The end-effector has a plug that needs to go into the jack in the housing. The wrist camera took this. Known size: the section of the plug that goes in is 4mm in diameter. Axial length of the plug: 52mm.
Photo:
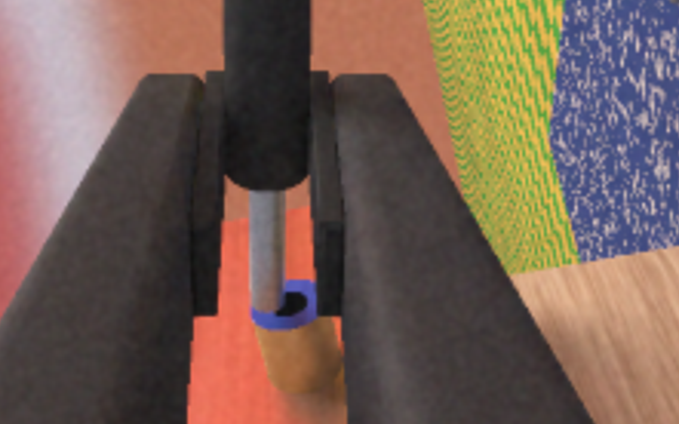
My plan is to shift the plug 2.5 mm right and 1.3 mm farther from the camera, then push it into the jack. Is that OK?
Not yet. Swing the plug's back end 12.3 deg left and 2.2 deg farther from the camera, pivoting on its tip. Then make that move, and slide it straight in.
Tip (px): (267, 305)
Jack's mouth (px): (289, 304)
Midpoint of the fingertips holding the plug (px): (267, 111)
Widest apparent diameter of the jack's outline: 40 px
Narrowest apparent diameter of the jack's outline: 24 px
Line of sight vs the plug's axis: 52.2 deg
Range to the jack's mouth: 13.2 cm
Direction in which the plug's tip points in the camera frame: [0.00, 0.88, 0.48]
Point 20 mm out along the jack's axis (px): (250, 158)
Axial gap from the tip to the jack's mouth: 1.6 mm
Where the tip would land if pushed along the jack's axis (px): (270, 316)
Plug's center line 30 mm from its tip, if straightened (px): (203, 74)
